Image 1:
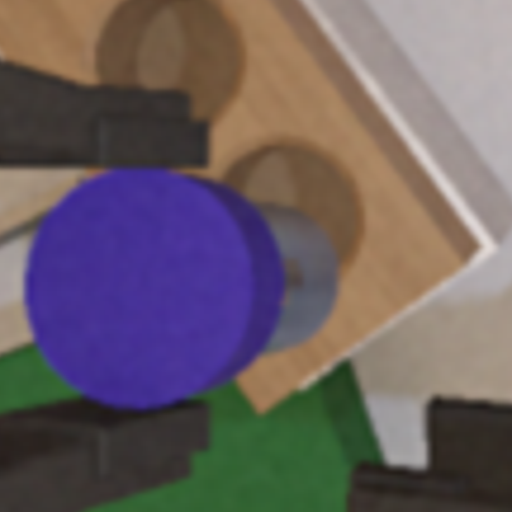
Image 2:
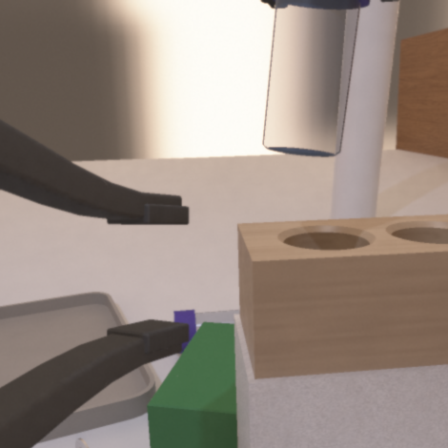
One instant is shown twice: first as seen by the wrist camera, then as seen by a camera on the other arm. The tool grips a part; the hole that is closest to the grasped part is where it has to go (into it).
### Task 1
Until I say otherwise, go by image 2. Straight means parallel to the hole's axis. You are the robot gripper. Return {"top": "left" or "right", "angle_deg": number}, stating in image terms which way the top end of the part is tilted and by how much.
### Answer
{"top": "right", "angle_deg": 6}
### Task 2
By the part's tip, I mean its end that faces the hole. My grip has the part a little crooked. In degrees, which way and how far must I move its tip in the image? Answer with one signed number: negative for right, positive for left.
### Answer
-6°
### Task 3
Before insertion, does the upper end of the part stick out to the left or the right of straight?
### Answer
right
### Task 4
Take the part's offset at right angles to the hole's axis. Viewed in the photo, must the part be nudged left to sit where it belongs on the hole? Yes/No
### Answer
No
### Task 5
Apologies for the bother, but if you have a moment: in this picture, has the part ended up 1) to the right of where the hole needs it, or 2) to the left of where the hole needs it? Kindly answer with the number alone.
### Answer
2
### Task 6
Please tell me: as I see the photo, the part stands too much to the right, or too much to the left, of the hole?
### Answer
Too much to the left
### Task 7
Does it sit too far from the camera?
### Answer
No.
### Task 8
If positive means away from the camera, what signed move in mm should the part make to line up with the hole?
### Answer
+1 mm
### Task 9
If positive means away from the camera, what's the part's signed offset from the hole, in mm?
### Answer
-1 mm
